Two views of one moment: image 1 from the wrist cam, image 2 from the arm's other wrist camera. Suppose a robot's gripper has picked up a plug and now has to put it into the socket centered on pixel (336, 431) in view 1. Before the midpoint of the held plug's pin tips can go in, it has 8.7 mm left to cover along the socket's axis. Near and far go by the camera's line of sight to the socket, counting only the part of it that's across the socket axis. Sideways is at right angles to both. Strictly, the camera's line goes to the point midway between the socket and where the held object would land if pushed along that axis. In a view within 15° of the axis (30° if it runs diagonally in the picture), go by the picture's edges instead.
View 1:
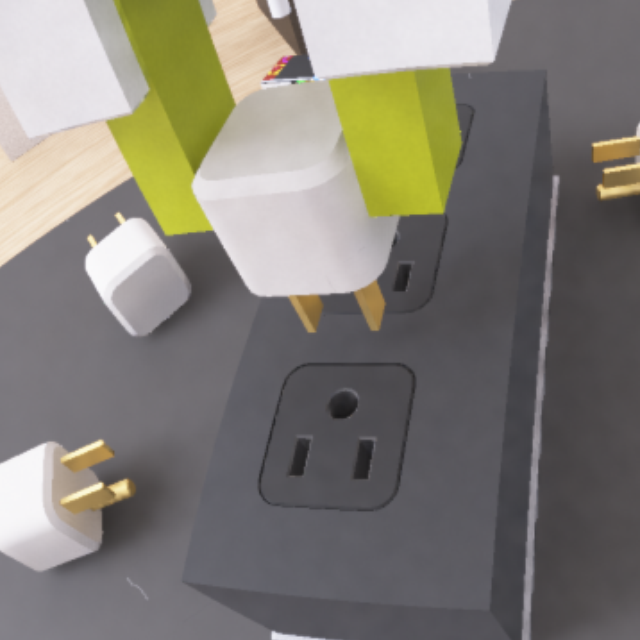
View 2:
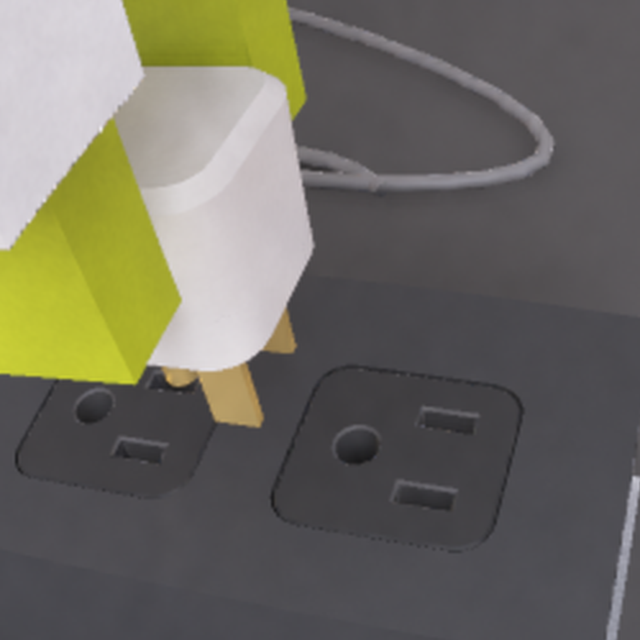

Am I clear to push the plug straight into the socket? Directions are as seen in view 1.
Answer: Not yet. Shift the plug 15.1 mm to the left and 18.9 mm toward the viewer. Then guide it straight in.
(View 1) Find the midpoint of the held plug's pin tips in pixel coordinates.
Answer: (353, 297)
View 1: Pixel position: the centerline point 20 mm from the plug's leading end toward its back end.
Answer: (320, 223)
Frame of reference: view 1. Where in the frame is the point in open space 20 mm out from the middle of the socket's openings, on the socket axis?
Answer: (295, 371)
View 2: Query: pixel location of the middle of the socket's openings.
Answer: (398, 451)
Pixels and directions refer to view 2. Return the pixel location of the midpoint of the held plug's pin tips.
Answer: (222, 379)
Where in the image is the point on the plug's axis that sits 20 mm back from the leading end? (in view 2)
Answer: (185, 268)
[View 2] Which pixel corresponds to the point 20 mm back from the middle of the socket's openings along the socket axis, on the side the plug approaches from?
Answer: (381, 347)
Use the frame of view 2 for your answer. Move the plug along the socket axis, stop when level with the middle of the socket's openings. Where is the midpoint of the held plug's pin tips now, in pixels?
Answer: (236, 421)
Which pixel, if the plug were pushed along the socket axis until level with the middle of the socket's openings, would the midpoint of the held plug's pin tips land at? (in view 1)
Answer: (365, 324)
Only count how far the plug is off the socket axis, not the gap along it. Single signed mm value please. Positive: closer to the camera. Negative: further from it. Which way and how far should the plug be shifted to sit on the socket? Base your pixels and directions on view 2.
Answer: 13.0
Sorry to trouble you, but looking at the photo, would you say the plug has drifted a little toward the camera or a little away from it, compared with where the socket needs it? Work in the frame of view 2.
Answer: away
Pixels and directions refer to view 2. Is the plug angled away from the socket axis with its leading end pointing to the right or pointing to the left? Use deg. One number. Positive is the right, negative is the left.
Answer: 0
